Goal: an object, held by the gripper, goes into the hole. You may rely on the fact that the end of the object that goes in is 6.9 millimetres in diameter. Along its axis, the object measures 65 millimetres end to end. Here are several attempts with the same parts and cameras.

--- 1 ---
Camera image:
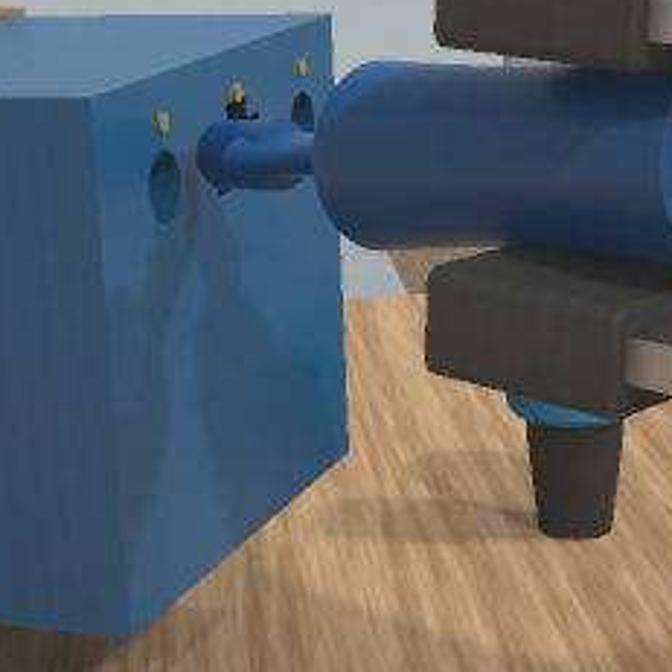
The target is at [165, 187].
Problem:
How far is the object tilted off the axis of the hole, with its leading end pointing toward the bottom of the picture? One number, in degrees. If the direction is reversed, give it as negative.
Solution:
0
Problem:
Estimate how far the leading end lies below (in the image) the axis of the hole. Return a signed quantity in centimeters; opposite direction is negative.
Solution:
-0.3
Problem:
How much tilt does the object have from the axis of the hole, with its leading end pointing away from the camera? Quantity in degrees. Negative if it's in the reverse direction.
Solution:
29
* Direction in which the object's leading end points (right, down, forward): [-0.62, -0.12, 0.78]

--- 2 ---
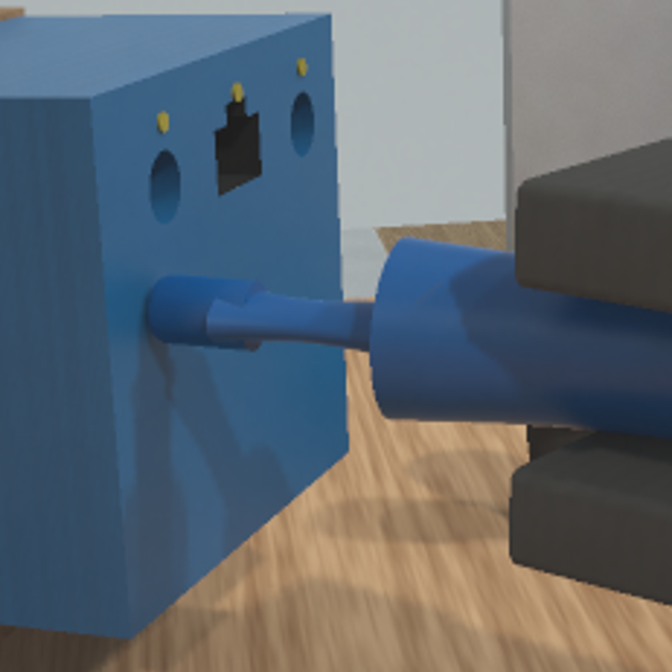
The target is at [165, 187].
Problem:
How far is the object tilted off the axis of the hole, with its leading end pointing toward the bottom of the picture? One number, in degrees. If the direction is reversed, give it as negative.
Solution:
-2
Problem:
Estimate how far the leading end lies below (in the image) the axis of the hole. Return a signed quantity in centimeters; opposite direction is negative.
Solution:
1.2
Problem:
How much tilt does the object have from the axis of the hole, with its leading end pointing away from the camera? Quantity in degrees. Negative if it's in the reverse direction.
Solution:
-1
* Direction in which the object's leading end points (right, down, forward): [-0.92, -0.11, 0.37]

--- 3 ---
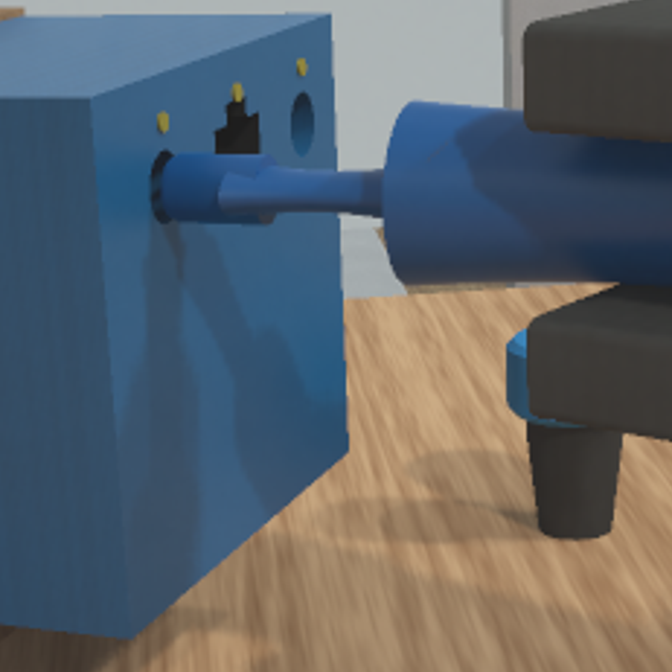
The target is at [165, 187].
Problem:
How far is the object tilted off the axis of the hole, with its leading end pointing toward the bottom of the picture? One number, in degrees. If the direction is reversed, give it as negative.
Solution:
0
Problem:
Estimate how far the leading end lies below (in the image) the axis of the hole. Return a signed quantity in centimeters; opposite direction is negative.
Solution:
0.0
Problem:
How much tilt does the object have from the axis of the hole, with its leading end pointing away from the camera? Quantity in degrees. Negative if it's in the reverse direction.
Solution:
0
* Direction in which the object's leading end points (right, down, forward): [-0.92, -0.08, 0.39]

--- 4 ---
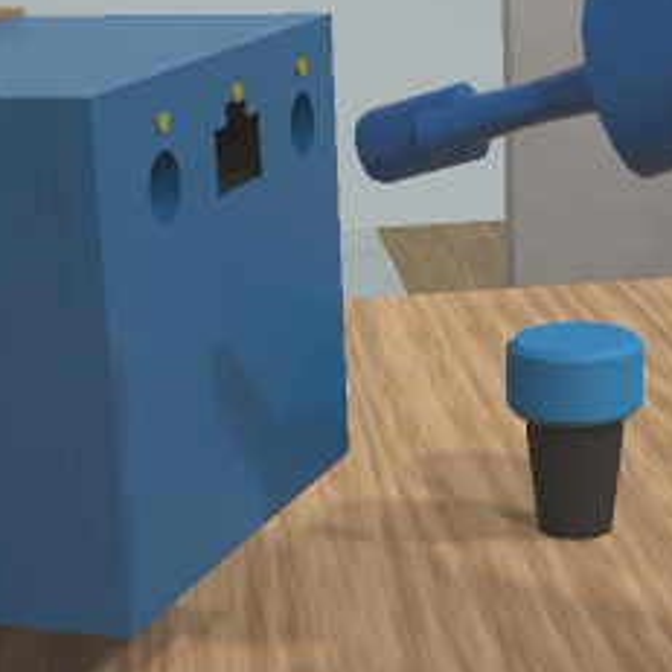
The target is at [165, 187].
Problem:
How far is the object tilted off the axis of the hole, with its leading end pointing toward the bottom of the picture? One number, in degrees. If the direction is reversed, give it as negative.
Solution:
15
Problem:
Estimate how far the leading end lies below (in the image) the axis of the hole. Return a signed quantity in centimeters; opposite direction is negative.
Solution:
-0.4
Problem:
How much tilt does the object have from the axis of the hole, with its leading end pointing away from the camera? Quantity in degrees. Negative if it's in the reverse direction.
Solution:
9
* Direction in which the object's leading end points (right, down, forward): [-0.82, 0.16, 0.54]
